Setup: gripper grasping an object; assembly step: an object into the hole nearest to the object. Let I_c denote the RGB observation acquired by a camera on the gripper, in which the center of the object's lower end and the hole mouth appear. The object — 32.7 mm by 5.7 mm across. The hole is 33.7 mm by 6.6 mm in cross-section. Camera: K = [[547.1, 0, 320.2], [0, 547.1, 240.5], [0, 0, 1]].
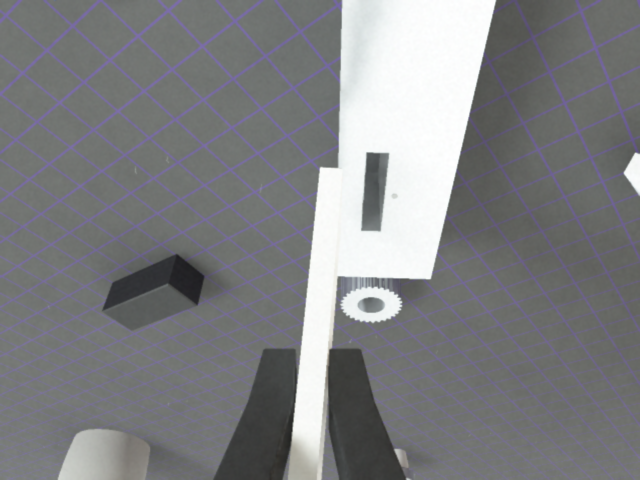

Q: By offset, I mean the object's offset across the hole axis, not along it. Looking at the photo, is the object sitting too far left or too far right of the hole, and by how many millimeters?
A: Too far left, 12.6 mm

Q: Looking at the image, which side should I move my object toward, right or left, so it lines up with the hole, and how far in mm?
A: Right, 12.6 mm

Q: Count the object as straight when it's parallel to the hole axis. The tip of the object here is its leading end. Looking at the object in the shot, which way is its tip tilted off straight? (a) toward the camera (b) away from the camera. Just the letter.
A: a

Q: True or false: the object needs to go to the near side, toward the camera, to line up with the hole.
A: False

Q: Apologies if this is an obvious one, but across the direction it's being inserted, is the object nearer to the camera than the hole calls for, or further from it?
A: nearer

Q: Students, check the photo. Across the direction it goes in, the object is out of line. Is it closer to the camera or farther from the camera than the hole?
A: Closer

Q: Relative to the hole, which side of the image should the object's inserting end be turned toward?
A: Left

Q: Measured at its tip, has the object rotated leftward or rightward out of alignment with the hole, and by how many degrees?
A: Rightward, 3.3°

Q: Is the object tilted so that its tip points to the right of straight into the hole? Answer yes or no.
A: yes
